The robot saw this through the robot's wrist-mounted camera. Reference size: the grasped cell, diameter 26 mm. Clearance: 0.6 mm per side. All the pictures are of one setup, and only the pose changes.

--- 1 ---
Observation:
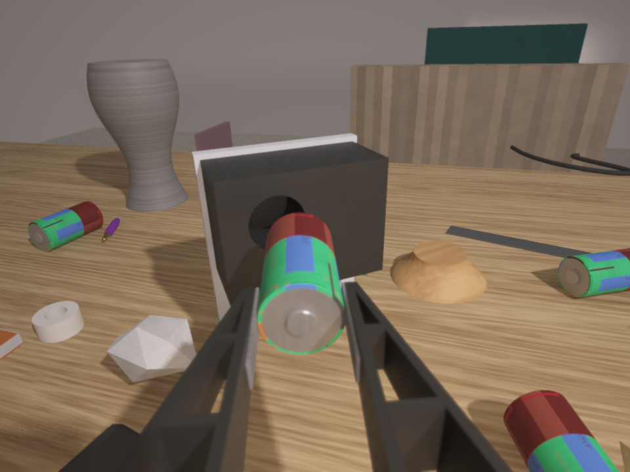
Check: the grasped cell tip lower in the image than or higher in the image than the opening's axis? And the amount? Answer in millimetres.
2.3 mm higher

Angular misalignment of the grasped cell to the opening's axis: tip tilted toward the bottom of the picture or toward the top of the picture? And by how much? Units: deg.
1 degree up

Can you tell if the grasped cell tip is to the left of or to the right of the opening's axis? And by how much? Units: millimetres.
1.1 mm right

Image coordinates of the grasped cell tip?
[299, 242]

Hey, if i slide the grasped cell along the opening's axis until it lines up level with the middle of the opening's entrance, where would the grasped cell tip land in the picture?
[279, 218]

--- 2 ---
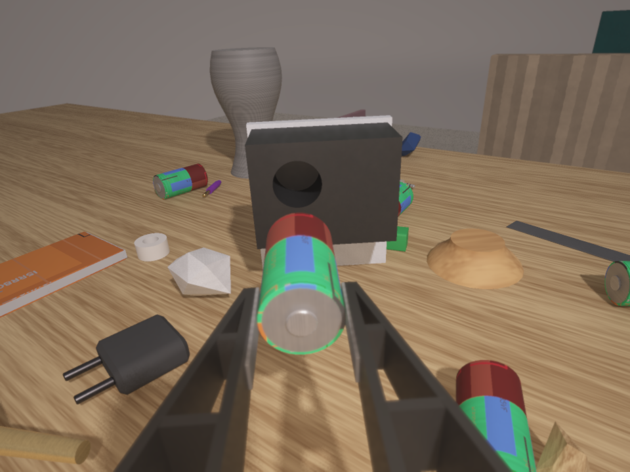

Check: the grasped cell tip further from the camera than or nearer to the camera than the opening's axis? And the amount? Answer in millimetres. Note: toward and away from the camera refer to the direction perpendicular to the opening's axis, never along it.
0.0 mm

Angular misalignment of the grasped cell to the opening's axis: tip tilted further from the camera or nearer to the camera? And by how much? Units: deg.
0 degrees

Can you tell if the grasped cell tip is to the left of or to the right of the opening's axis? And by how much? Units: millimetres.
0.0 mm

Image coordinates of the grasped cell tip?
[299, 242]

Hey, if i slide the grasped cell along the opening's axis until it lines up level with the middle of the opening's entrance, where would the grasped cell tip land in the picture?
[297, 184]

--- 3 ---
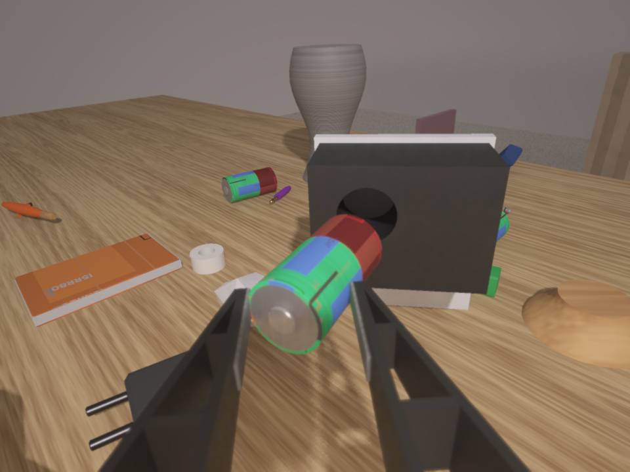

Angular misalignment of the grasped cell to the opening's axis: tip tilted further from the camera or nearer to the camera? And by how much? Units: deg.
2 degrees nearer

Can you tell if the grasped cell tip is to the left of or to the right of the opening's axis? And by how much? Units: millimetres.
5.0 mm left

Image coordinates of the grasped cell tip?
[350, 244]

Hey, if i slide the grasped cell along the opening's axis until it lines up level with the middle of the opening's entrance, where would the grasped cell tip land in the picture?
[355, 215]

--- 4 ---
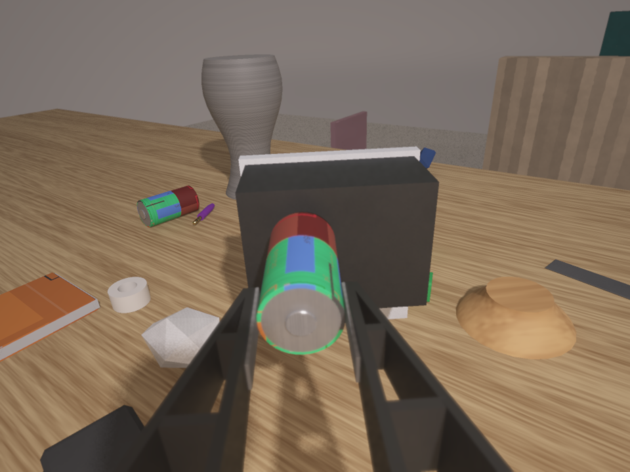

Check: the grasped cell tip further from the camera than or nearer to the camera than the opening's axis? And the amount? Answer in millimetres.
5.0 mm nearer

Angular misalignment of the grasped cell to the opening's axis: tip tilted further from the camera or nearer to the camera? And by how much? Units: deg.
0 degrees

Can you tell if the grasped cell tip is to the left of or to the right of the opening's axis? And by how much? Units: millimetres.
0.2 mm left

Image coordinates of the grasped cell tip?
[302, 241]

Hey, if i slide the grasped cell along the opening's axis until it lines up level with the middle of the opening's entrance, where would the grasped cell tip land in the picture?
[302, 230]

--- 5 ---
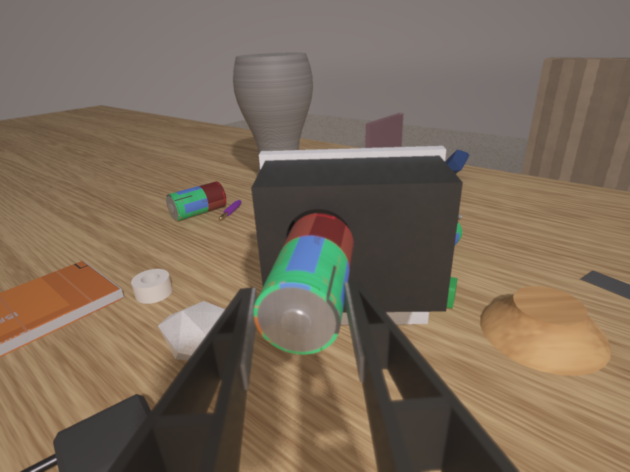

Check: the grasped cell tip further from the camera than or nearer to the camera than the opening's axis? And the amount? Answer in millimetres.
2.3 mm nearer

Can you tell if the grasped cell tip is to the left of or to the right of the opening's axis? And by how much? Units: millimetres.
1.1 mm right

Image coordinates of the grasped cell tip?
[321, 242]

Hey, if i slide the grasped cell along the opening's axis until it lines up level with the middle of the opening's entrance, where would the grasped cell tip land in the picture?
[321, 234]

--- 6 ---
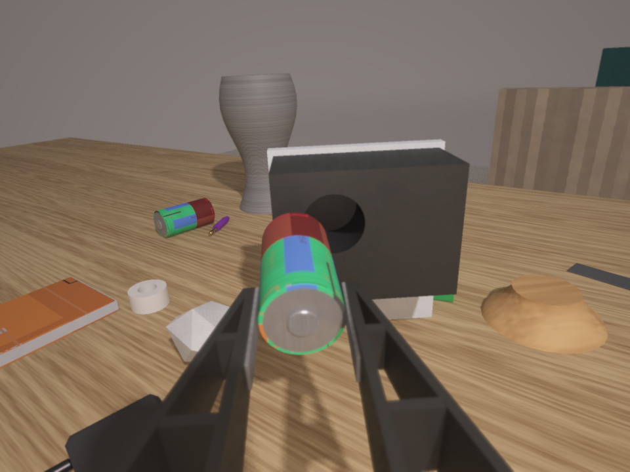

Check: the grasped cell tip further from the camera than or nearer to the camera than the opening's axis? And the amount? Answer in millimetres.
0.3 mm further

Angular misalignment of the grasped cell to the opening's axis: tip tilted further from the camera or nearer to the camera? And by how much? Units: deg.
5 degrees nearer

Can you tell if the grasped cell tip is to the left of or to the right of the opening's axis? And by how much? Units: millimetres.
17.1 mm left

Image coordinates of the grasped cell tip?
[294, 241]

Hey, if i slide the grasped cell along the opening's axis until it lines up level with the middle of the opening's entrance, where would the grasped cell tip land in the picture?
[294, 230]

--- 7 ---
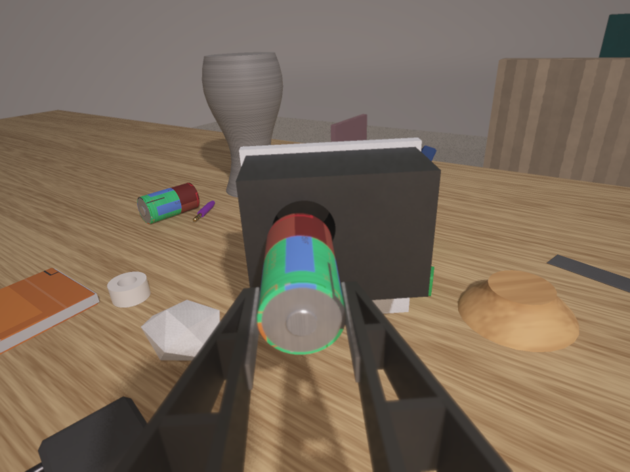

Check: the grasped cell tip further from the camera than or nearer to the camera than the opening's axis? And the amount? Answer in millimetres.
0.0 mm

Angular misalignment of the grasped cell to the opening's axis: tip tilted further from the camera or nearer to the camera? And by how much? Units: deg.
0 degrees

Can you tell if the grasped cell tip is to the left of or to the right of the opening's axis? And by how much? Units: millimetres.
2.1 mm left

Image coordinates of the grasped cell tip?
[299, 242]

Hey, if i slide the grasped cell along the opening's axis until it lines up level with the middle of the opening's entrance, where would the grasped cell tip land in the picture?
[298, 230]
